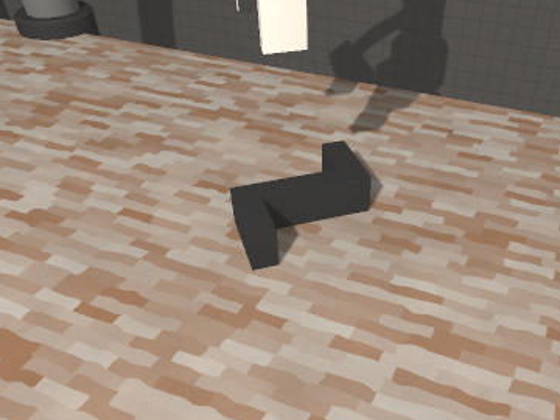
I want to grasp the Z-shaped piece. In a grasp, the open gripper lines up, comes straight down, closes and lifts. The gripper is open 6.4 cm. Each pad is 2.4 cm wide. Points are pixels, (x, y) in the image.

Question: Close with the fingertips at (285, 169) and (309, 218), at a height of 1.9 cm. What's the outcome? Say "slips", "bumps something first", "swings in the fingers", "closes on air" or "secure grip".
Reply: secure grip
